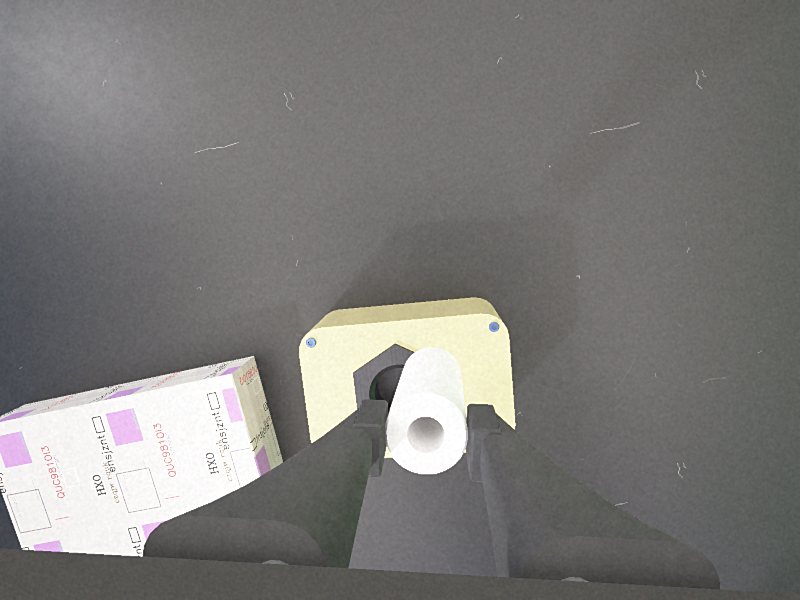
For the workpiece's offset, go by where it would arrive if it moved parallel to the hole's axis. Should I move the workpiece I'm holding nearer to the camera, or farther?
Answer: I should move it farther.
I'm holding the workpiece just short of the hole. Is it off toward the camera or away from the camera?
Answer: It's off toward the camera.
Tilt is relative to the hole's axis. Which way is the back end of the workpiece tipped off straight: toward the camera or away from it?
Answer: The back end is tipped toward the camera.
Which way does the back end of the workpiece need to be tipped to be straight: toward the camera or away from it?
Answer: The back end needs to be tipped away from the camera.
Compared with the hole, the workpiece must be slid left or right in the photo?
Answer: Left
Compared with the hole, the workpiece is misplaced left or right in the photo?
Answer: Right
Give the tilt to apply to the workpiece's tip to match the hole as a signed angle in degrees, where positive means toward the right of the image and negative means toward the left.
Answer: -1.7°
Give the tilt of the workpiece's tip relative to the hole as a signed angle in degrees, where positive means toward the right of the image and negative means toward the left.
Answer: +1.7°
